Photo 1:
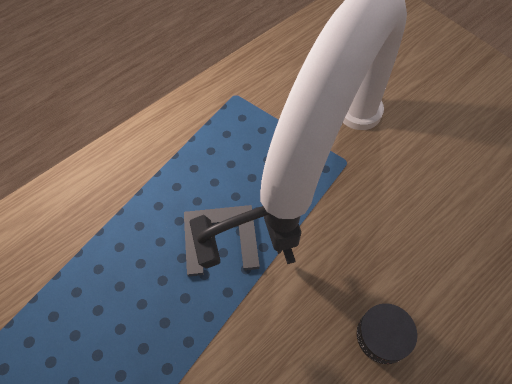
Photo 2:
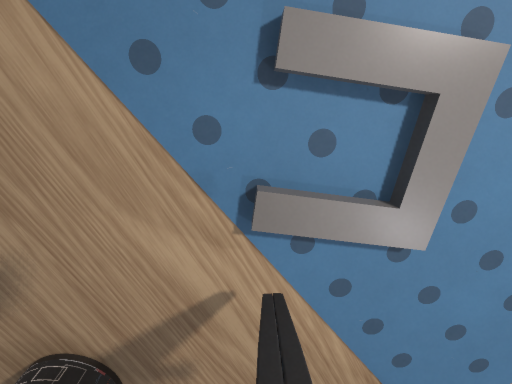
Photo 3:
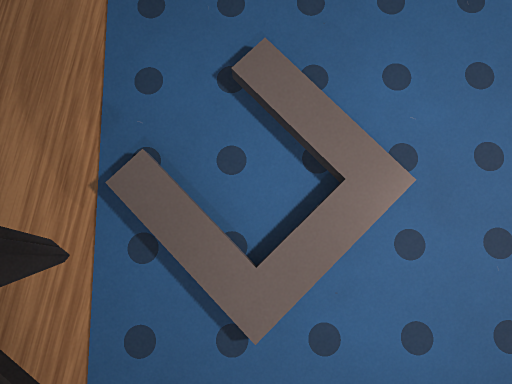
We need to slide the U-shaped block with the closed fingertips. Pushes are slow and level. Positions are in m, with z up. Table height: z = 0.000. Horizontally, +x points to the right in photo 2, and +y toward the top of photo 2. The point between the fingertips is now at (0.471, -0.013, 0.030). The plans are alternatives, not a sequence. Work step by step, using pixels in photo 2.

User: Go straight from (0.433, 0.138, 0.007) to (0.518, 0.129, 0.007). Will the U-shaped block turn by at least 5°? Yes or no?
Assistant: Center of mass: (378, 148)
Path: (197, 16) to (366, 37)
Looking along the push, its line passes 0.055 m left of the center of mass.
Pushing on the left turns it clockwise.
Answer: Yes

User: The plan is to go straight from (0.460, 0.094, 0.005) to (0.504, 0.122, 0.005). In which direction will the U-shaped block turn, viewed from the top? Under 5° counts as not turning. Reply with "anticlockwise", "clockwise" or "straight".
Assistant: Center of mass: (378, 148)
Path: (252, 110) to (336, 54)
Looking along the push, its line passes 0.058 m left of the center of mass.
Pushing on the left turns it clockwise.
Answer: clockwise
